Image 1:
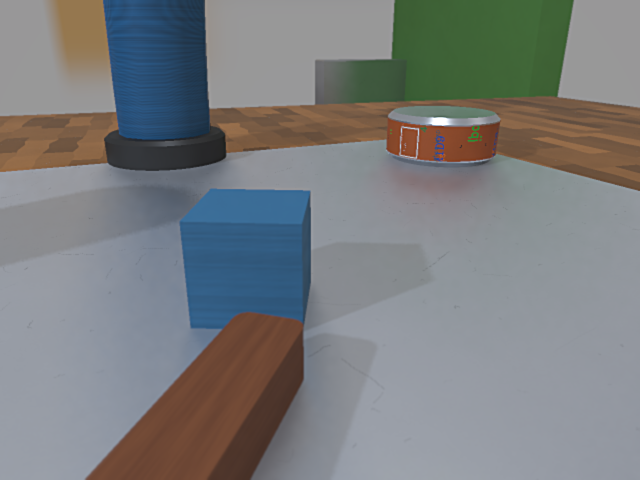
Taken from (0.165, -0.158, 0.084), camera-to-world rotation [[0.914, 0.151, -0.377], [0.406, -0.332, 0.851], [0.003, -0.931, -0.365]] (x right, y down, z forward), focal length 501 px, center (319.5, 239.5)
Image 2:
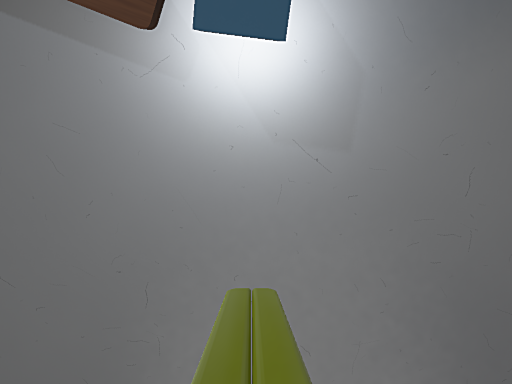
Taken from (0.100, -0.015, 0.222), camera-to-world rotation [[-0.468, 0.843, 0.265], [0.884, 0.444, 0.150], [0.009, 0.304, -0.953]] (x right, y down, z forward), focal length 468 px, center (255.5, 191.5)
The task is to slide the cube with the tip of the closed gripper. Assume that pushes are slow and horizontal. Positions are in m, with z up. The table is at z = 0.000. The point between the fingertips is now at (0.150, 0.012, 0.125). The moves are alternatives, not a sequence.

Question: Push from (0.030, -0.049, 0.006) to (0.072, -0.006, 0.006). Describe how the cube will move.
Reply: It slides, and turns clockwise by about 40° (seen from above).

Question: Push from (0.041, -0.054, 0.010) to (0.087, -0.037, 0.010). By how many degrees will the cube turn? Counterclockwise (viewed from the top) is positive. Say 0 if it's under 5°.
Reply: 26

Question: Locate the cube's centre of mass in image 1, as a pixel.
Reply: (253, 255)

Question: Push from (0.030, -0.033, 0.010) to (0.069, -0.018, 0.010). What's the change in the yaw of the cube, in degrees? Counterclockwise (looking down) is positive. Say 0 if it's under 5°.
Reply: -13

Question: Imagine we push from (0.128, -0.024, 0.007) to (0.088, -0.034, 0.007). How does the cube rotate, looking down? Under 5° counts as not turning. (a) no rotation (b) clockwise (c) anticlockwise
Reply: b
